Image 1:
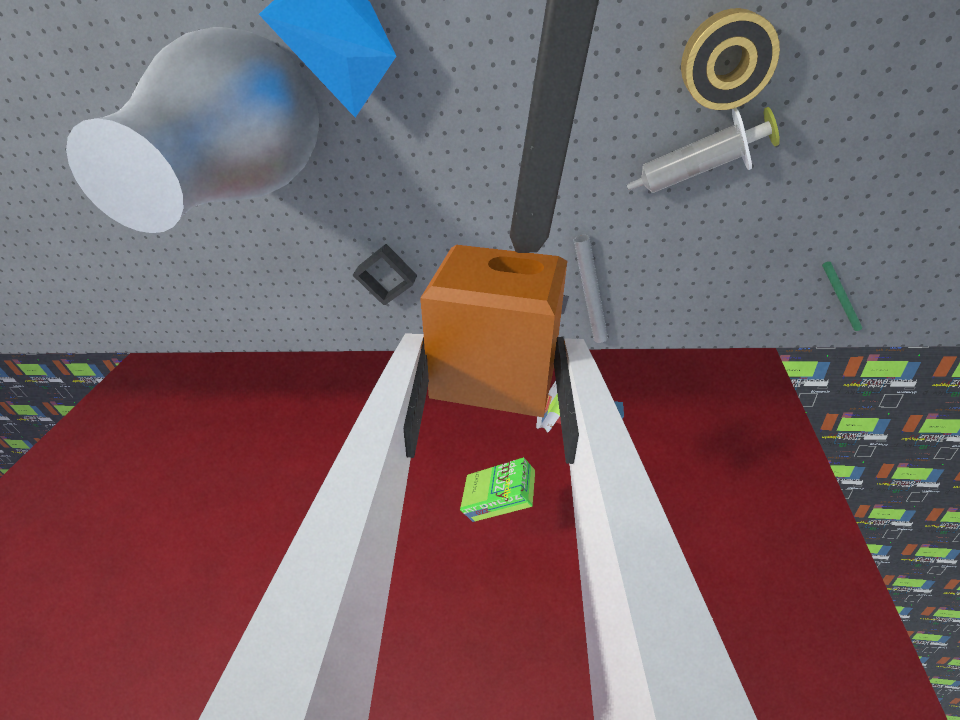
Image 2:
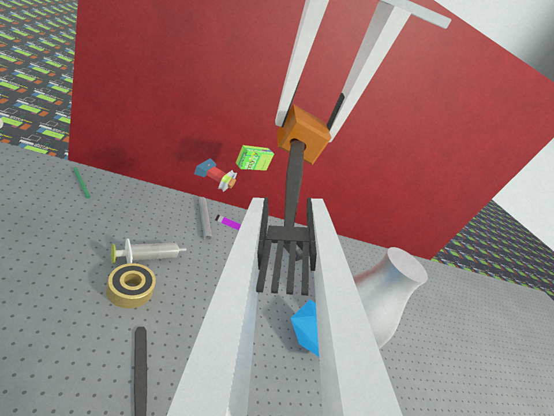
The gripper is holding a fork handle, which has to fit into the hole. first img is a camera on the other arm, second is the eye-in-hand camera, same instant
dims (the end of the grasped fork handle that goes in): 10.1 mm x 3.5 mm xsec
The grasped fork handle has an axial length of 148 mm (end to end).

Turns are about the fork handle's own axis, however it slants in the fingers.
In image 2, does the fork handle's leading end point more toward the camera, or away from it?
away
